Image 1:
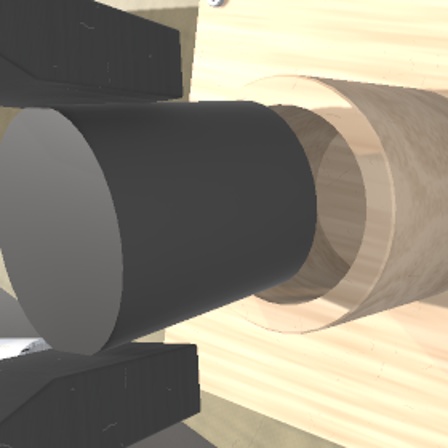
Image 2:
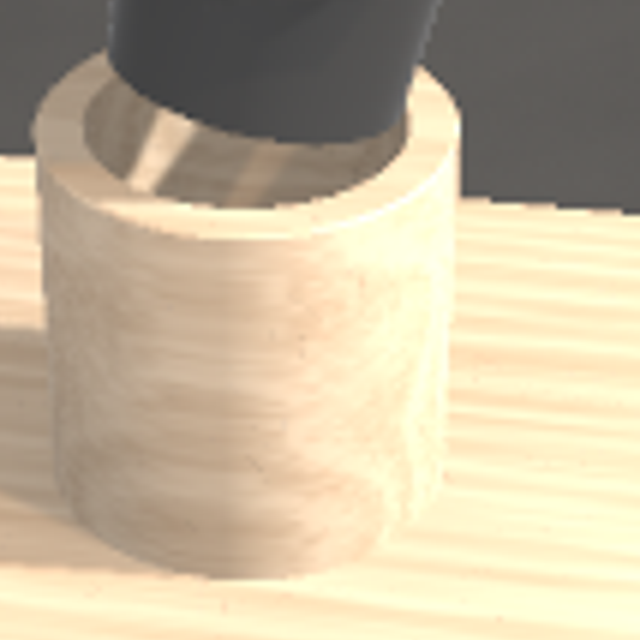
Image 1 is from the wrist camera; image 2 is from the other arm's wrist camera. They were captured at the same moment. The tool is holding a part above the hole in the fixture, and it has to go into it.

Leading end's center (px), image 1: (251, 194)
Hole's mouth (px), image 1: (280, 205)
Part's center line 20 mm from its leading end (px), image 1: (145, 215)
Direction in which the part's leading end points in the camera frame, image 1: [0.71, -0.16, 0.68]
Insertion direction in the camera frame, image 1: [0.56, -0.06, 0.83]
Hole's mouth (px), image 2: (246, 121)
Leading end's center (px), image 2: (255, 75)
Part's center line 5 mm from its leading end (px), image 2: (265, 29)
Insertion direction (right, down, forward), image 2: [0.02, 0.80, 0.60]
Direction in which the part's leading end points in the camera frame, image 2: [-0.19, 0.84, 0.51]
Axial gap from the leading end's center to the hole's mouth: 6 mm
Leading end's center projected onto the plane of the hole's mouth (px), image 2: (255, 131)
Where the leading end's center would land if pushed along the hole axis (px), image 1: (275, 193)
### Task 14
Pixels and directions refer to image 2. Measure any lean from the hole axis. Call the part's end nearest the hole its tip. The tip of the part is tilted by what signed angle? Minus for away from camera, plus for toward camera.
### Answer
+6°
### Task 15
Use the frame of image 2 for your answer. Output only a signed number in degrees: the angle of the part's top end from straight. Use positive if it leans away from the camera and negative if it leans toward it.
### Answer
6
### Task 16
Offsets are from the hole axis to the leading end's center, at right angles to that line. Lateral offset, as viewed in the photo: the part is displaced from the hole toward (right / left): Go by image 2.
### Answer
Right
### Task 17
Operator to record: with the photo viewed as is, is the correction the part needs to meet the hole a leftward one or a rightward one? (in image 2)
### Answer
Leftward
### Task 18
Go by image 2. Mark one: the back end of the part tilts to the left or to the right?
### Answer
right
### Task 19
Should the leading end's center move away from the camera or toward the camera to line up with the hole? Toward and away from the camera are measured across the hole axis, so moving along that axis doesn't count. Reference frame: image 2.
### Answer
Away
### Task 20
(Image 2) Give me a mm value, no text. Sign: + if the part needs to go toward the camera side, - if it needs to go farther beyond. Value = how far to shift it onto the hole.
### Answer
-2
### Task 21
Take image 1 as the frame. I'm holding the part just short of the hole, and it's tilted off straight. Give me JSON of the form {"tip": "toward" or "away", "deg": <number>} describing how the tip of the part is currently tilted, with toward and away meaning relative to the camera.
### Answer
{"tip": "toward", "deg": 12}
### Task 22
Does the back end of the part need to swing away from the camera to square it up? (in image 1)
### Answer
No
